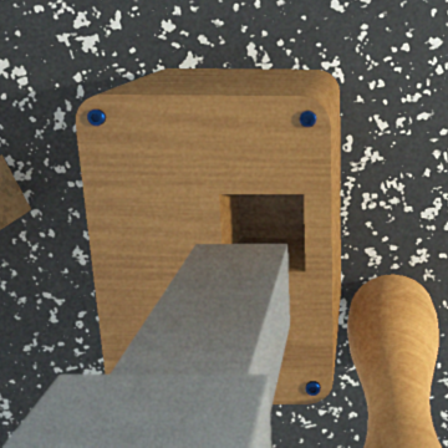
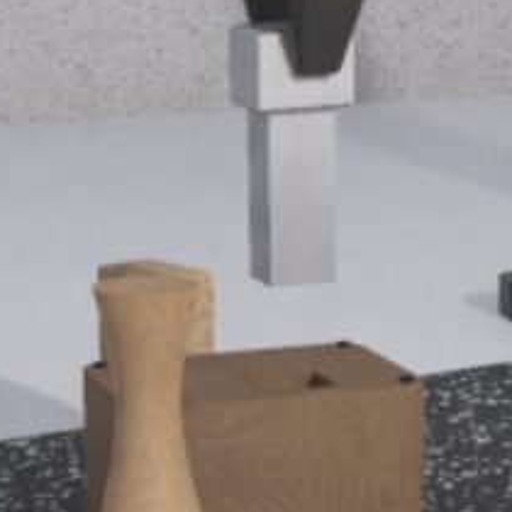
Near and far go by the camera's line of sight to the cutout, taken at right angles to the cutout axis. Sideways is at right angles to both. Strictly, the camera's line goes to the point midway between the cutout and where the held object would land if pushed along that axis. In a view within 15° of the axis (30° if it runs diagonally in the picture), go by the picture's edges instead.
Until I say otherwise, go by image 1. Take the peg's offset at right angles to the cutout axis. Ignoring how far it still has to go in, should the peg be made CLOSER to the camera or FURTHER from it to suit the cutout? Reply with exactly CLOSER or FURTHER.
FURTHER
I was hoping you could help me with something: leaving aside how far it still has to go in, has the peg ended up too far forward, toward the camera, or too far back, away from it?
forward
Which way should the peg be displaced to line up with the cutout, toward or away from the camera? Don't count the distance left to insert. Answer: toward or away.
away
